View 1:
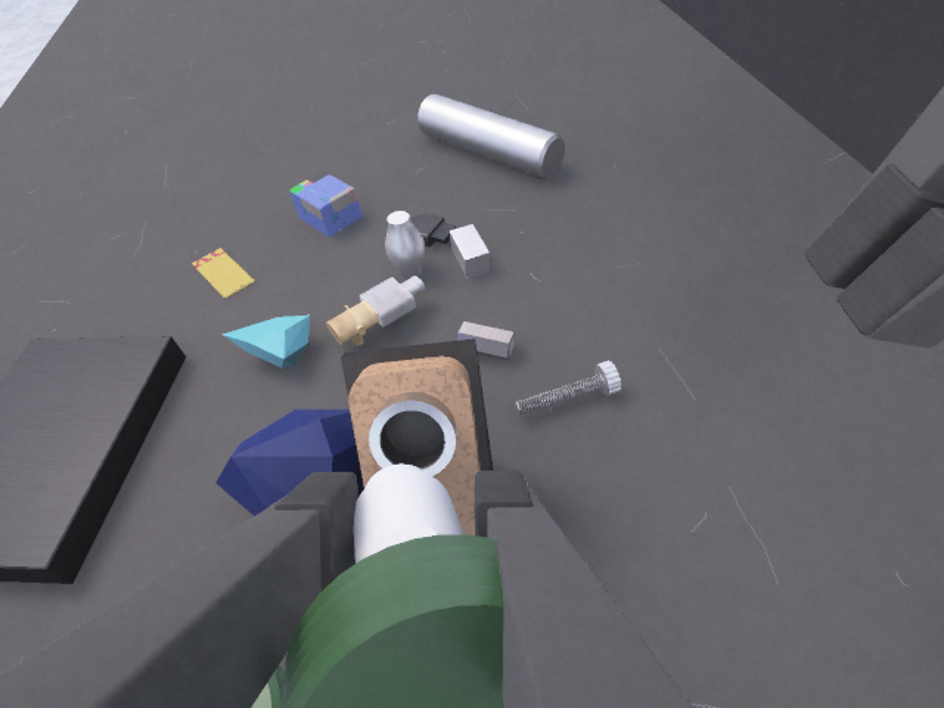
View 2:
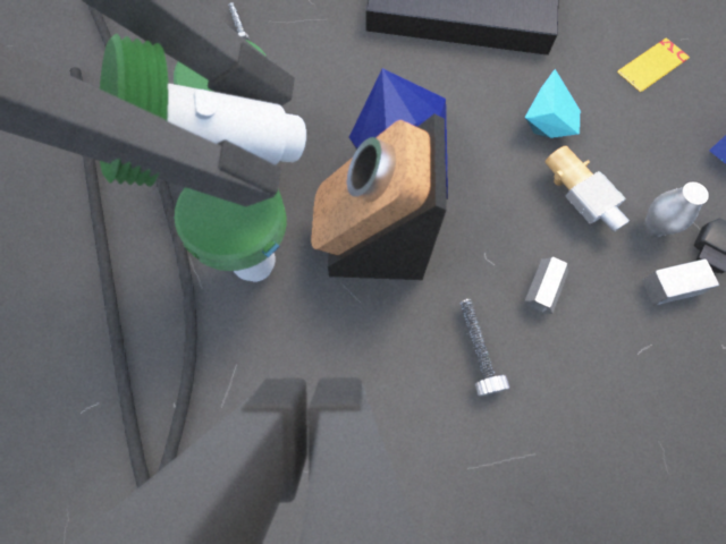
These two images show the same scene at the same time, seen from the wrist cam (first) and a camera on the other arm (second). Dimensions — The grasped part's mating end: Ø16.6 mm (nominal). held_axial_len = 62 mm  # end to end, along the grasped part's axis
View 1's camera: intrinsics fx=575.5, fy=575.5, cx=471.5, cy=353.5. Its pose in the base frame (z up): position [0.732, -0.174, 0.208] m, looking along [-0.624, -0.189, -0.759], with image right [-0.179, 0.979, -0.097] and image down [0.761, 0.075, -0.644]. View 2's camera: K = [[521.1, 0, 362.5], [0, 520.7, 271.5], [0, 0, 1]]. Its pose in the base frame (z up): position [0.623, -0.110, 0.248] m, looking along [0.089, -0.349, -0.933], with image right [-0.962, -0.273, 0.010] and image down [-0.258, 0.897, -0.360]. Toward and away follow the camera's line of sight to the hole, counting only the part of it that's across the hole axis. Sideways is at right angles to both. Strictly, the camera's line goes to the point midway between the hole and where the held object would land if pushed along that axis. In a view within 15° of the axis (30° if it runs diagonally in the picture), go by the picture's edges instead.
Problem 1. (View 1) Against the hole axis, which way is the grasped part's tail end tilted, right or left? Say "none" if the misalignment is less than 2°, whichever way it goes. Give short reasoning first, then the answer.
Tip at [398, 495]
50 mm back along its center line: [434, 661]
If it were straight, that would be at [356, 667]
The difference has a component of 75.0 px right
At about 6.68 px/mm, that's 75.0 / 6.68 = 11.2 mm
Its tail end leans asin(11.2 / 50) = 13° that way, so its tip points left
Answer: Right
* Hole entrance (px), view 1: [412, 441]
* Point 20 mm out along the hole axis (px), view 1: [404, 475]
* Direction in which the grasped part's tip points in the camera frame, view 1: [-0.23, -0.27, 0.94]
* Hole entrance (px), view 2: [363, 167]
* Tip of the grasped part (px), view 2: [295, 139]
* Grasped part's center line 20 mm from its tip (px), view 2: [243, 131]
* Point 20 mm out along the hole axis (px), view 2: [319, 149]
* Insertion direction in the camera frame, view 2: [0.83, 0.23, 0.51]
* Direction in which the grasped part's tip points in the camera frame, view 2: [0.83, 0.00, 0.56]
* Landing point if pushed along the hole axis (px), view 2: [363, 167]
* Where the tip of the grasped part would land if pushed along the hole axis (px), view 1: [412, 440]
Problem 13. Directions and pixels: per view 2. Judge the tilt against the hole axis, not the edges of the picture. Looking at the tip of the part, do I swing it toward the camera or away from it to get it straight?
Toward
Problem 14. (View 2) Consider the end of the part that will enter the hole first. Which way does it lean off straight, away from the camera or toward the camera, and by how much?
Away from the camera, 7°
